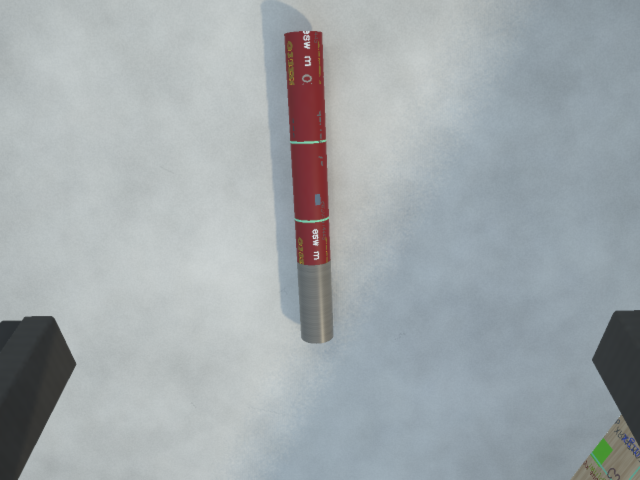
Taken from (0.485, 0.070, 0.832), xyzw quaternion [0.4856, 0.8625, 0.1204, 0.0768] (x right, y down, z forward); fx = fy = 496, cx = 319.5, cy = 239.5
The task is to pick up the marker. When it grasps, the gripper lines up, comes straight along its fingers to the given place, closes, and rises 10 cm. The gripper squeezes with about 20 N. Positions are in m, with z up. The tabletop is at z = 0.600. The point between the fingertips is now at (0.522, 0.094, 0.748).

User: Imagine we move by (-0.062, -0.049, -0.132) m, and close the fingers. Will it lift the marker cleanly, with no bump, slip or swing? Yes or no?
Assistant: No
